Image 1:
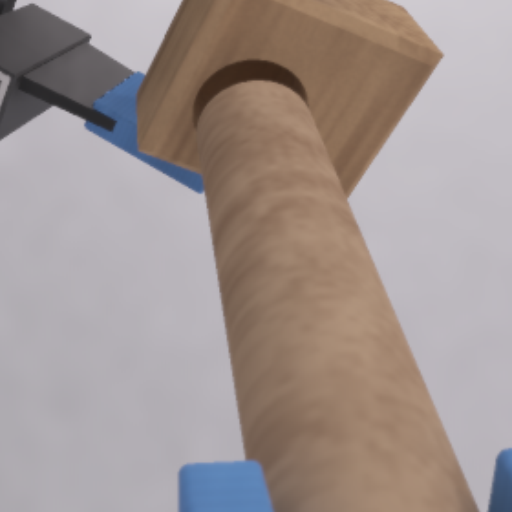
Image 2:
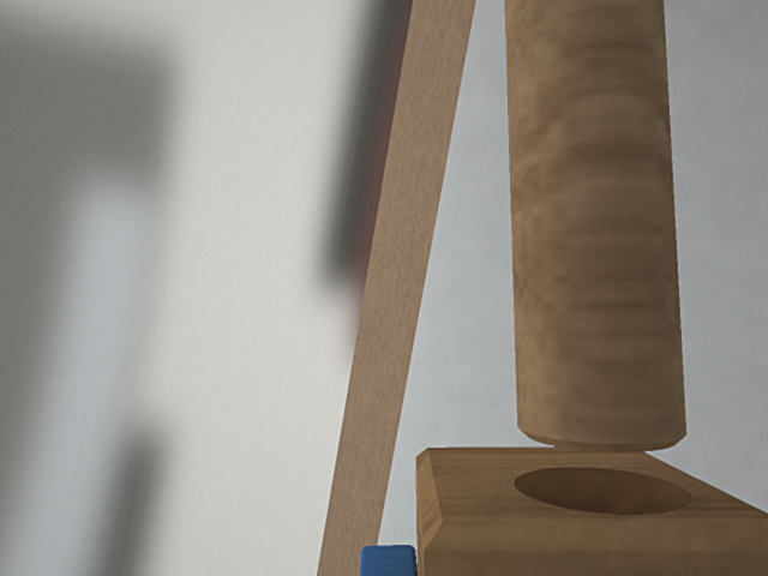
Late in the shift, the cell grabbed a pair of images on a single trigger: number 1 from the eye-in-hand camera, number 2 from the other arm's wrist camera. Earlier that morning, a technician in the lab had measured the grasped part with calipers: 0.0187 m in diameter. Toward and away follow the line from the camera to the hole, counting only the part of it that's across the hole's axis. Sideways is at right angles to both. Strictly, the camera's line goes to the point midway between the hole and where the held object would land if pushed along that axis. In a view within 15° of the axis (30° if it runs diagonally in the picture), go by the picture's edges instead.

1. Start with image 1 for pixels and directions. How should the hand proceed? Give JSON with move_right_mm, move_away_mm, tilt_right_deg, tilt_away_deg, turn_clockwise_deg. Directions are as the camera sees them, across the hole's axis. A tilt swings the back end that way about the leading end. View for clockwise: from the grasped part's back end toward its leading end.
{"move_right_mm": 0.3, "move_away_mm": 0.1, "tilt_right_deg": 0, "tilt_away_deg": 0, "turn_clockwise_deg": 0}
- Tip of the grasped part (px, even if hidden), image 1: (253, 129)
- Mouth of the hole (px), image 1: (250, 111)
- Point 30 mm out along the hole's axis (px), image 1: (280, 216)
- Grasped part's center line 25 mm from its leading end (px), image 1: (278, 219)
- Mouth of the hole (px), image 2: (597, 487)
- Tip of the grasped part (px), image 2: (598, 436)
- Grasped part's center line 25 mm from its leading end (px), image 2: (589, 229)
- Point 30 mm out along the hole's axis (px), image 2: (587, 237)
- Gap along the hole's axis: 6 mm
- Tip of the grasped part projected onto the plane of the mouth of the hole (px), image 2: (600, 488)
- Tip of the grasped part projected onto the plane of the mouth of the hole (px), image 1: (248, 112)
